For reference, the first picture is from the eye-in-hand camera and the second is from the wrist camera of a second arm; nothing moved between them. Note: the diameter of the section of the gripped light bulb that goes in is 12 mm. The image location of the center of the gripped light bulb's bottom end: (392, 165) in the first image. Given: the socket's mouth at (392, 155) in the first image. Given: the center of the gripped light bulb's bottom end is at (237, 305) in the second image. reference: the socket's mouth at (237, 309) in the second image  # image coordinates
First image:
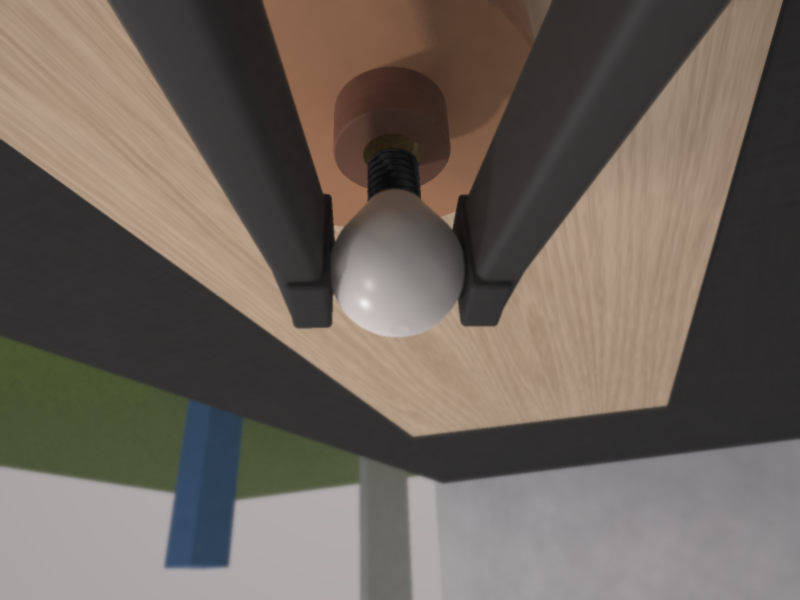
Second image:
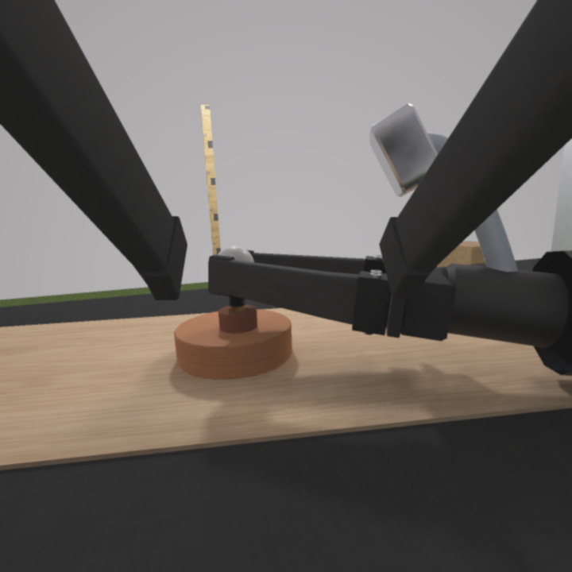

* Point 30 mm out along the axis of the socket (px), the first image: (396, 266)
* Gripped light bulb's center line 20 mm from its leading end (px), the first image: (395, 238)
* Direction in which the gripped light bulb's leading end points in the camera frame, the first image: [-0.03, -0.89, 0.46]
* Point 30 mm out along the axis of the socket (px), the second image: (234, 267)
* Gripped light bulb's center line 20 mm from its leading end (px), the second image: (235, 277)
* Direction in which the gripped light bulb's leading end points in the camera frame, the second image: [0.04, 0.98, 0.21]
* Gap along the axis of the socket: 3.0 mm
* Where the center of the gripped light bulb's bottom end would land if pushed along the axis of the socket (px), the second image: (237, 309)
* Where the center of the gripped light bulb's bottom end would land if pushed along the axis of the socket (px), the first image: (392, 155)
